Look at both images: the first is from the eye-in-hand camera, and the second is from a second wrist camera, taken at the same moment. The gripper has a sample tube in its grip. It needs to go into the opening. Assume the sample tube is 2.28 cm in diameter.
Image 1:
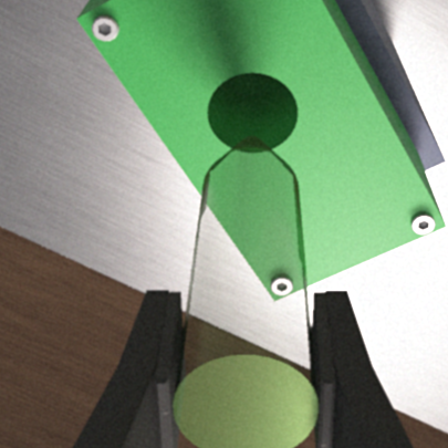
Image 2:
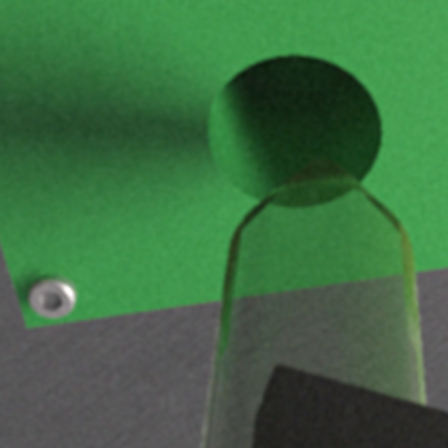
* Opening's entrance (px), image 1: x=252, y=113
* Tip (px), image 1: x=251, y=145
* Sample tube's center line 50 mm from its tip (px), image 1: x=248, y=278
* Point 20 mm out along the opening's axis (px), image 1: x=251, y=153
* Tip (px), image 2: x=323, y=176
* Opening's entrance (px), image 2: x=295, y=133
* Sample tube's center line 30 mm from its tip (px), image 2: x=319, y=312
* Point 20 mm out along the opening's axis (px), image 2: x=289, y=210
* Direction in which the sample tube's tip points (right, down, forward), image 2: [0.00, -0.38, 0.92]
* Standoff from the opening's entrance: 9 mm
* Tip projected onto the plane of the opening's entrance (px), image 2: x=324, y=143
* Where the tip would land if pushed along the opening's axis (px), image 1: x=252, y=127
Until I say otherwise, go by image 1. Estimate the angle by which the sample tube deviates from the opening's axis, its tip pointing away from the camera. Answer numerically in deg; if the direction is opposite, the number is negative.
0.0
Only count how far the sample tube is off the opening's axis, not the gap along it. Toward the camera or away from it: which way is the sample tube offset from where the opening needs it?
Away
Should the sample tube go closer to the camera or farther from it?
Closer
